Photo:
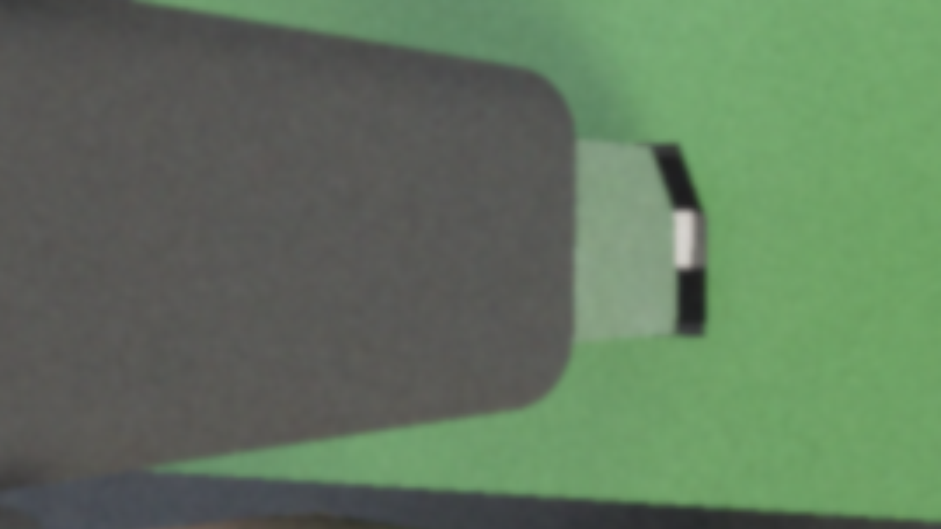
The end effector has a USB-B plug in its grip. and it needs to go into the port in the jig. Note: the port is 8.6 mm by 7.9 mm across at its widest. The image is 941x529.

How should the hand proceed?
It's lined up and straight, so guide it straight in.
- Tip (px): (587,238)
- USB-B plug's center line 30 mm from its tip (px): (79,233)
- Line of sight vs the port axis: 25.6°
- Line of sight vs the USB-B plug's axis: 26.4°
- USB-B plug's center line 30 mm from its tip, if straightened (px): (80,232)
